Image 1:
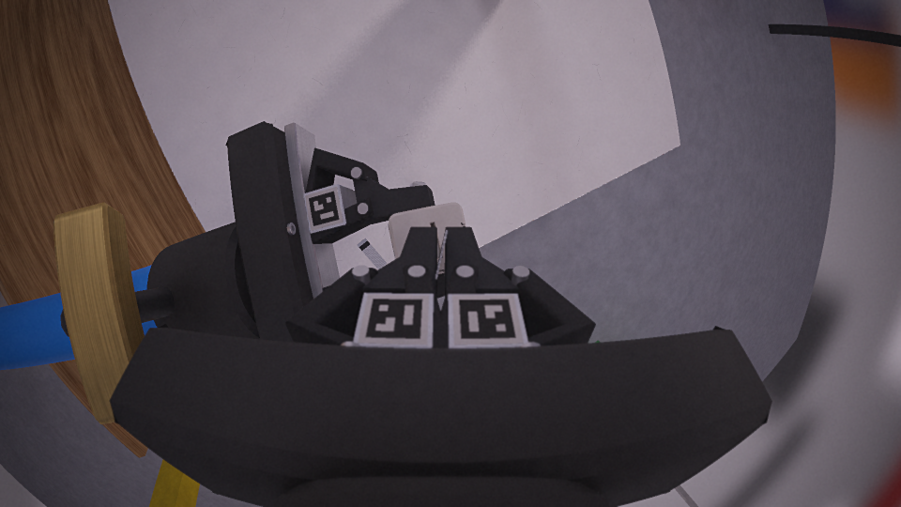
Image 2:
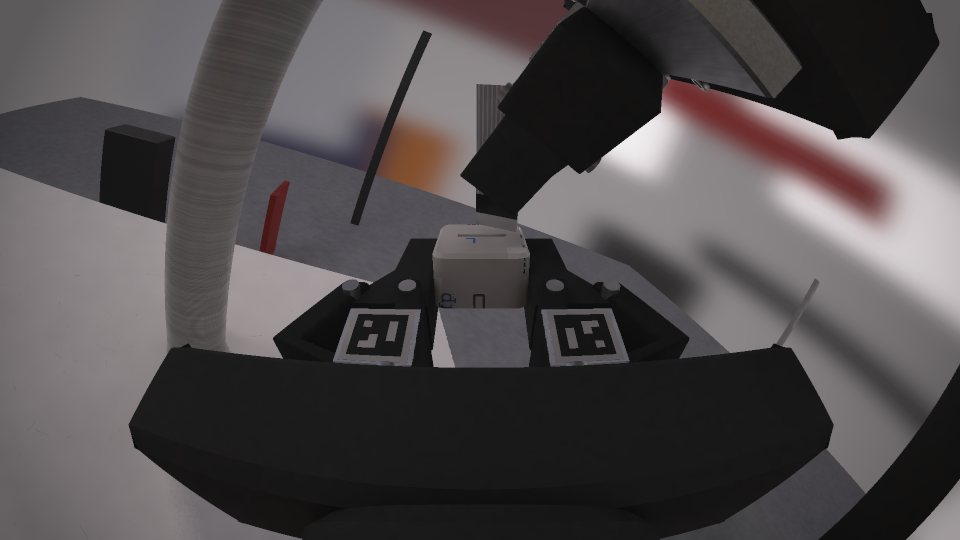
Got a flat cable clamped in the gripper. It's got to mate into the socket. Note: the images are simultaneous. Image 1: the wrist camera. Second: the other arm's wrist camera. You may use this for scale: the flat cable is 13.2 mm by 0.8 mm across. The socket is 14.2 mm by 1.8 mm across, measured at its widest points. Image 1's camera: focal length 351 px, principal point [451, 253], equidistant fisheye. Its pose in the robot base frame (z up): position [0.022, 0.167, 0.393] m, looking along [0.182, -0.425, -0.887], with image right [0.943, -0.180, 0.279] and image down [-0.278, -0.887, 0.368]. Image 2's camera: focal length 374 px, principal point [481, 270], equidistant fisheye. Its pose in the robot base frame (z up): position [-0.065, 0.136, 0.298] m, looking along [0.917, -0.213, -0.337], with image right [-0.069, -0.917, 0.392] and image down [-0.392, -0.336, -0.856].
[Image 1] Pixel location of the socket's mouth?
[436, 240]

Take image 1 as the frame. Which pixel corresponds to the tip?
[441, 250]

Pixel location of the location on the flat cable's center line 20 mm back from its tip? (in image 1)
[441, 252]

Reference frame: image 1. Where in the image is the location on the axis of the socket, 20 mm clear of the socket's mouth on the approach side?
[444, 237]

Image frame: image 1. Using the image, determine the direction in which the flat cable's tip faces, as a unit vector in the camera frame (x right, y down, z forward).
[-0.03, -0.03, 1.00]

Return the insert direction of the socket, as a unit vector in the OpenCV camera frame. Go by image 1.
[-0.19, 0.01, 0.98]

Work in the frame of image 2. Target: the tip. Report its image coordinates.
[496, 227]

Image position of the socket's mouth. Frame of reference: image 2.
[482, 235]

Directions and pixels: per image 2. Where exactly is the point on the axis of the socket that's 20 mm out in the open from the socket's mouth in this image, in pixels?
[482, 169]

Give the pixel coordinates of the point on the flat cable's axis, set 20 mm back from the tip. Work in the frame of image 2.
[497, 163]

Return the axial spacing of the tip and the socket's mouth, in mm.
2.3

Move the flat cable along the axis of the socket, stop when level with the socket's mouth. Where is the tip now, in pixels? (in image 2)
[495, 234]

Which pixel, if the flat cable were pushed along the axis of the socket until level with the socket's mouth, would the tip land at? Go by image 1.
[440, 250]

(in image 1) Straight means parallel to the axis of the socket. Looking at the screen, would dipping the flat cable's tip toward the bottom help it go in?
Yes

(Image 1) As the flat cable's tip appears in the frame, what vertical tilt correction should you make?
Tip tilted down

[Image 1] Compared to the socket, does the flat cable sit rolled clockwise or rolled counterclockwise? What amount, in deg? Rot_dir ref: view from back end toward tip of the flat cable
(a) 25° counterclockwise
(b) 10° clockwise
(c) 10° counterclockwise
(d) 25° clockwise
d

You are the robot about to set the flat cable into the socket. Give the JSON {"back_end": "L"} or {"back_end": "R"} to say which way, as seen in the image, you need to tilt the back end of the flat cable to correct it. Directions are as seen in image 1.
{"back_end": "R"}

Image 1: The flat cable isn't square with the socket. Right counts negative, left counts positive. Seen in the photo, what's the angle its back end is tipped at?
9°

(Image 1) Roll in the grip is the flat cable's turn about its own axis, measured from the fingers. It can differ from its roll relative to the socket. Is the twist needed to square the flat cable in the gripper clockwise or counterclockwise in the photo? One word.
counterclockwise

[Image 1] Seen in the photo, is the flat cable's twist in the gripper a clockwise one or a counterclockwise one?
It's a clockwise twist.

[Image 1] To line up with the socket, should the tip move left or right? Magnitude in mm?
1.6 mm left

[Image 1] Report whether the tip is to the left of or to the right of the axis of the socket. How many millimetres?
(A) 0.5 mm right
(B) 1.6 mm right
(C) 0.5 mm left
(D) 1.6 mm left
B

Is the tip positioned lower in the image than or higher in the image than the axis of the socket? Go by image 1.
Lower

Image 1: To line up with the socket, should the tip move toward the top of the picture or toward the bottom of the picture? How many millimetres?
3.9 mm up

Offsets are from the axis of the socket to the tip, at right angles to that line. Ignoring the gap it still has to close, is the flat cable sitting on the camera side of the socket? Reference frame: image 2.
No

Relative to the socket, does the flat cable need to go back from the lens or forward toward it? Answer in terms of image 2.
Forward toward the lens, 0.9 mm.
